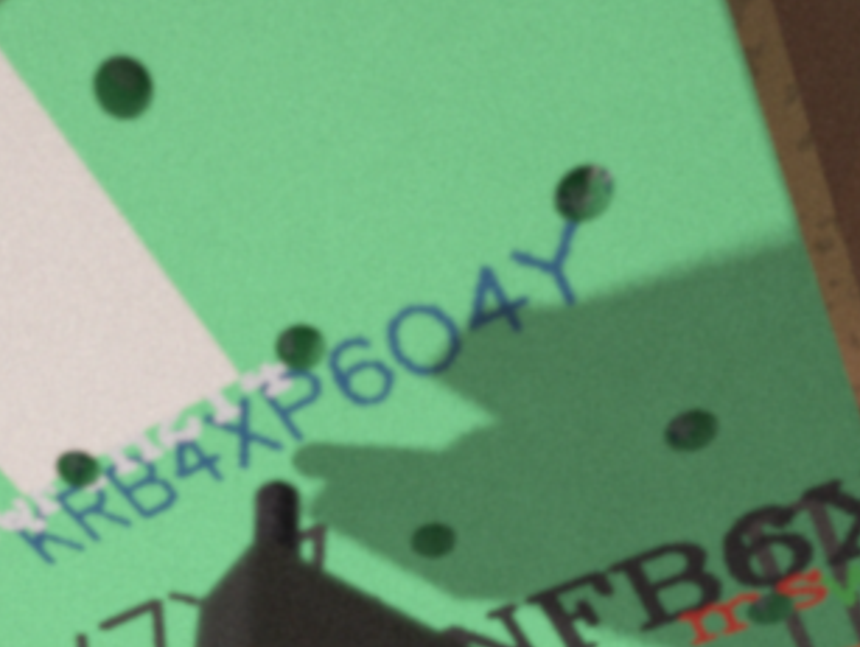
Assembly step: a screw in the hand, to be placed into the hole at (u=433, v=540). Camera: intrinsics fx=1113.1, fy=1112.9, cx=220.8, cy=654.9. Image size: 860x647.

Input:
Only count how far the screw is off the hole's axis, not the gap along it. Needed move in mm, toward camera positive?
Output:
-9 mm
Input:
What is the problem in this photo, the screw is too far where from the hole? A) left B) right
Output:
A
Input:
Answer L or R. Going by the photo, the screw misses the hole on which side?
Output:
L
